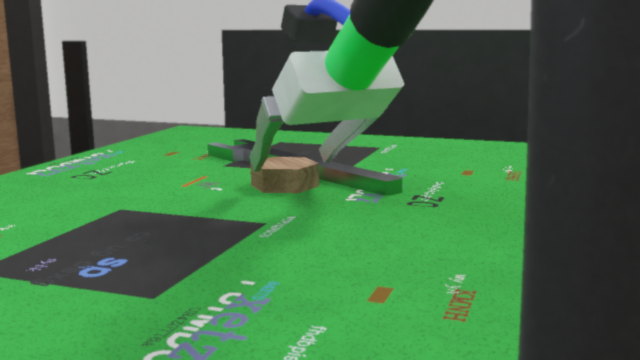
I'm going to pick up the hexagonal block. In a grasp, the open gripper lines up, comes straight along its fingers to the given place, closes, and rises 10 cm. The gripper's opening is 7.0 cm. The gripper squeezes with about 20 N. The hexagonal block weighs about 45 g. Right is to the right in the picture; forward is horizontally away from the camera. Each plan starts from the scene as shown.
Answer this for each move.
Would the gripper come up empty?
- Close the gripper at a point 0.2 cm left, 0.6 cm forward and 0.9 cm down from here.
No
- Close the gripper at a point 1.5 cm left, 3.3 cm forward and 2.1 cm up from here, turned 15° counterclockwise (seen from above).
Yes
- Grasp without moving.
Yes
